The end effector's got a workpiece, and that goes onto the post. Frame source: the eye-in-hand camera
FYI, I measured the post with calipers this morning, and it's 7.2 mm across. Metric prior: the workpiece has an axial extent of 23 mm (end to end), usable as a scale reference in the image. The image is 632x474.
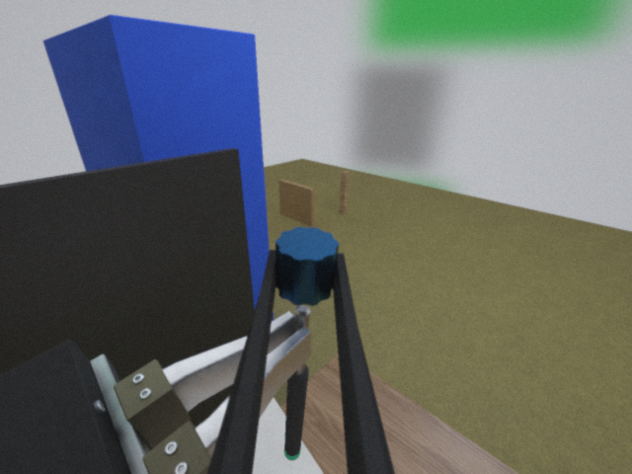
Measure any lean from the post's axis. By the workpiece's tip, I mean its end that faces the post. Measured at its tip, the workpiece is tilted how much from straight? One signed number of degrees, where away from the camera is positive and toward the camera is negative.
-2°
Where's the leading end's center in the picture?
[304, 285]
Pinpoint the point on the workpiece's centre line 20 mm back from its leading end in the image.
[307, 248]
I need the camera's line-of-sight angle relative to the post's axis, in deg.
43°
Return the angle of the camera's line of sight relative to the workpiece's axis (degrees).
50°
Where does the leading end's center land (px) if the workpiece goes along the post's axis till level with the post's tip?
[303, 308]
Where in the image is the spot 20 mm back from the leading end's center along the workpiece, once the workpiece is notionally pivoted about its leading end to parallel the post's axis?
[307, 249]
